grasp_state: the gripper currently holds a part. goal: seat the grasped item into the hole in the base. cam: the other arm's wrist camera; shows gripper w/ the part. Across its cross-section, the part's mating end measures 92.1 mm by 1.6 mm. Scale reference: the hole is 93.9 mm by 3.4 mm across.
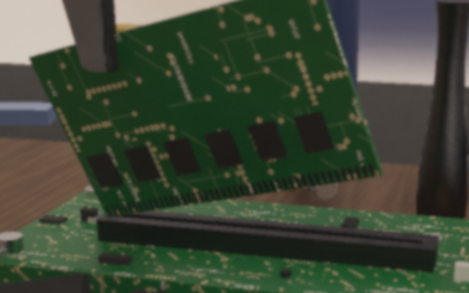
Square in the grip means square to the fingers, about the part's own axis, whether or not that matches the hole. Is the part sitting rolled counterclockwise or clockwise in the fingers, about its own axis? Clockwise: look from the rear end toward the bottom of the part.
clockwise
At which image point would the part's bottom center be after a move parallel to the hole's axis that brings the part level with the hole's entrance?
x=235, y=239
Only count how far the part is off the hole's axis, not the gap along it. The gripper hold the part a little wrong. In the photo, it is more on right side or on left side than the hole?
Left side
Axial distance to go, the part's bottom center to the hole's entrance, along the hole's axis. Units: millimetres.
12.6 mm
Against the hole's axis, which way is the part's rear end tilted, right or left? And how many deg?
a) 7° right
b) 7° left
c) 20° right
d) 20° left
d
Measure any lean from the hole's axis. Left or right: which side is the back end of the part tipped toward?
Left
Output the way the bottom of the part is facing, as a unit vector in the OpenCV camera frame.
[0.32, 0.84, 0.44]
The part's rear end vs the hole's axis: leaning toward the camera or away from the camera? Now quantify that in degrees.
toward, 4°
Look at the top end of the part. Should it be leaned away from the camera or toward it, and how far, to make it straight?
Away from the camera, 4 degrees
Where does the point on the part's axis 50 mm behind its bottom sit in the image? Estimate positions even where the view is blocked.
x=163, y=27
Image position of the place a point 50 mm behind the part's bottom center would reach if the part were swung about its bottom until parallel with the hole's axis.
x=229, y=13
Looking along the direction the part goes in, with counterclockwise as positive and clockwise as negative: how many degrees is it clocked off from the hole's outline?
-10°
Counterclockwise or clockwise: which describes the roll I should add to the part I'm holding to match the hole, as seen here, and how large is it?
Counterclockwise, 10°.
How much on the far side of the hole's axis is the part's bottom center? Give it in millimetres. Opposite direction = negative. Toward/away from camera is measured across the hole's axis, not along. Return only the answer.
-10.8
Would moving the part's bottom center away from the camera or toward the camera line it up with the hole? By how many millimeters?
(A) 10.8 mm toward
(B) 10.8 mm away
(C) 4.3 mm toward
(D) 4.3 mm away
B
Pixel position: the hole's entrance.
x=264, y=227
